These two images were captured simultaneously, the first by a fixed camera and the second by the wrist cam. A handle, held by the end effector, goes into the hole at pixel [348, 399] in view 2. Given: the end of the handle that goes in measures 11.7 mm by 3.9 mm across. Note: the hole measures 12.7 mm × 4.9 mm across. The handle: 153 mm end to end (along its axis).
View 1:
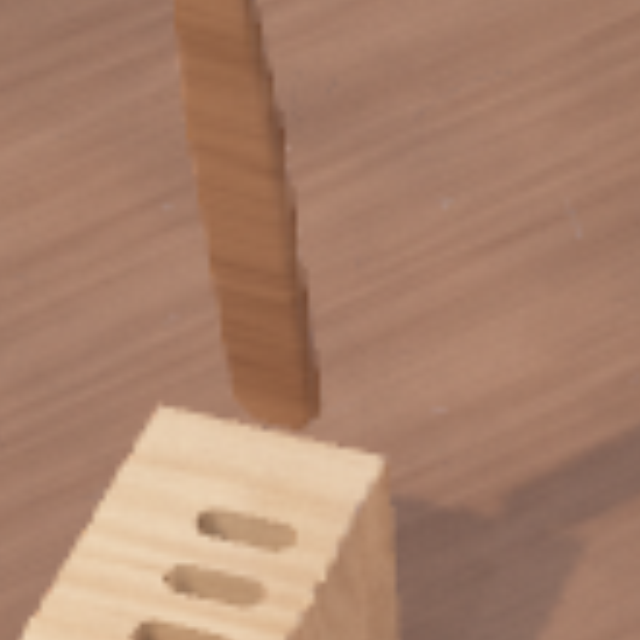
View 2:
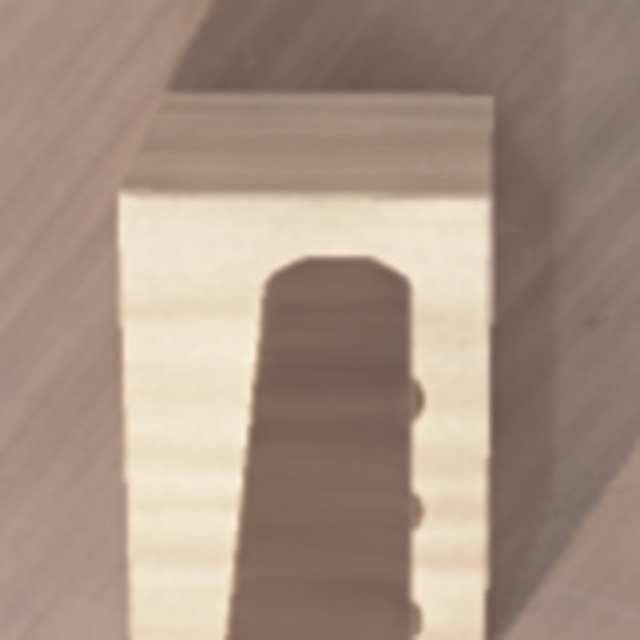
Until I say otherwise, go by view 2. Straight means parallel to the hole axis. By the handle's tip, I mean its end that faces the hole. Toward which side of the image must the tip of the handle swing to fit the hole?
Right

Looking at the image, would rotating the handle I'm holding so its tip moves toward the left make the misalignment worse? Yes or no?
Yes

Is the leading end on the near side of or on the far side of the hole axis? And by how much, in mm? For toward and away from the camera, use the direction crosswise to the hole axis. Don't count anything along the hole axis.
12.7 mm to the near side

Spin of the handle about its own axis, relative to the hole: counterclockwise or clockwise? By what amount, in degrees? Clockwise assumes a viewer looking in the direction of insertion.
1° clockwise

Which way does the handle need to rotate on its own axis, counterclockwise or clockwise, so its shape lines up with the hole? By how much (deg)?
1° counterclockwise

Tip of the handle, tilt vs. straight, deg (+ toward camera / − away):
9°

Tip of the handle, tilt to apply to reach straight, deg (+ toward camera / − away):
-9°

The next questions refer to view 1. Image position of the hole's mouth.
(246,529)

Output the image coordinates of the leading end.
(280,417)

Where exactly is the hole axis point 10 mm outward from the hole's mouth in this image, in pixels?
(241,470)

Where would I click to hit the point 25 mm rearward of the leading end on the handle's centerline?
(260,289)

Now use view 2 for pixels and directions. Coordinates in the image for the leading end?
(339,269)

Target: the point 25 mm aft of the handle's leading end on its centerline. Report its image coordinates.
(331,417)

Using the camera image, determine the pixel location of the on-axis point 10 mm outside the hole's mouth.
(342,439)

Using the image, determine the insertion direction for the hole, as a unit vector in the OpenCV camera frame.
[0.05, -0.36, 0.93]

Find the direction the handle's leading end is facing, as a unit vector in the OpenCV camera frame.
[0.03, -0.50, 0.86]

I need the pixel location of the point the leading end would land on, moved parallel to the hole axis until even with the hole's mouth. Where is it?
(343,246)

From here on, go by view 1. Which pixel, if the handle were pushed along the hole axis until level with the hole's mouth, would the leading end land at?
(283,457)

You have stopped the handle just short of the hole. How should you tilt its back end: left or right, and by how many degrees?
Right, 3°

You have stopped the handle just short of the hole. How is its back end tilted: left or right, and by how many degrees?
Left, 3°

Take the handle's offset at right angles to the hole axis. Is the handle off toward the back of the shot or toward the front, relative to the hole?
Toward the back

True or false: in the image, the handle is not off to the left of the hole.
True

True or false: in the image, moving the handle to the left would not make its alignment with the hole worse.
True
